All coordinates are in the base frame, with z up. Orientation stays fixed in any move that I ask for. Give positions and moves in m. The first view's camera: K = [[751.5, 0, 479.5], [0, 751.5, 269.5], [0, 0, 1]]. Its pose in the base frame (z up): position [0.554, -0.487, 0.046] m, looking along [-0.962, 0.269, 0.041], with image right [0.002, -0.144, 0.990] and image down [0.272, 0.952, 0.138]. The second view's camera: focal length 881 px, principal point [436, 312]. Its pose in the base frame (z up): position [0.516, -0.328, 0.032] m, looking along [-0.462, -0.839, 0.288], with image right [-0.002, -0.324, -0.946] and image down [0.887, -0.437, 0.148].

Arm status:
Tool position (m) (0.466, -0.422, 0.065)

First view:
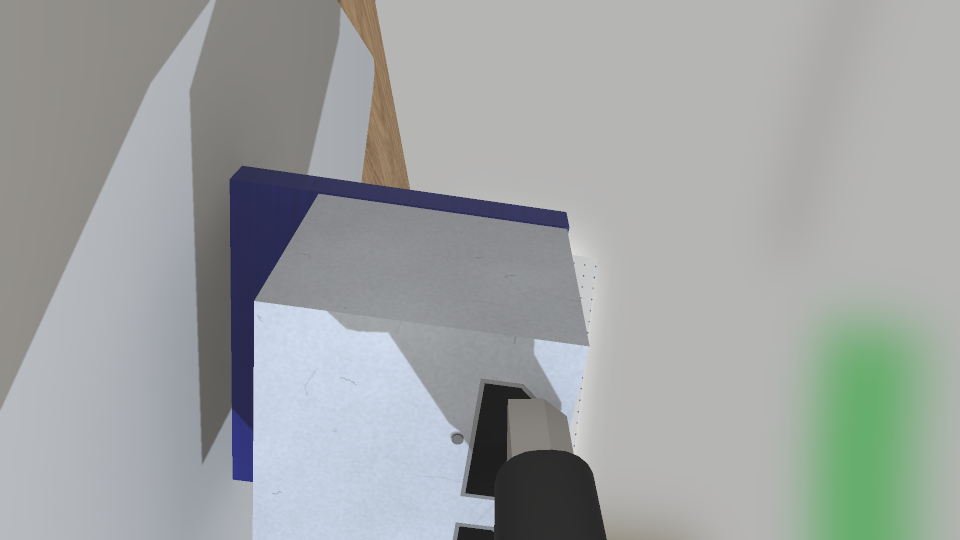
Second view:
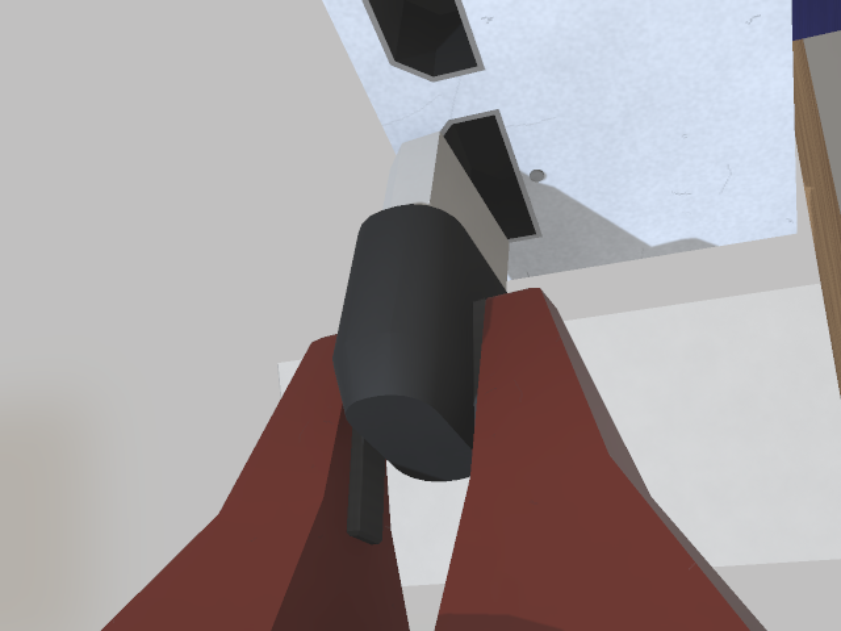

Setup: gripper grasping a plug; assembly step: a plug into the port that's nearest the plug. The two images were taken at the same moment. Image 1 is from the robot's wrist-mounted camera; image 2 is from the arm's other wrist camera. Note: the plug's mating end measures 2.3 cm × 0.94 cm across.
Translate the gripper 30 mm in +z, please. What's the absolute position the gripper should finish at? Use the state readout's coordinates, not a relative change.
(0.466, -0.422, 0.095)
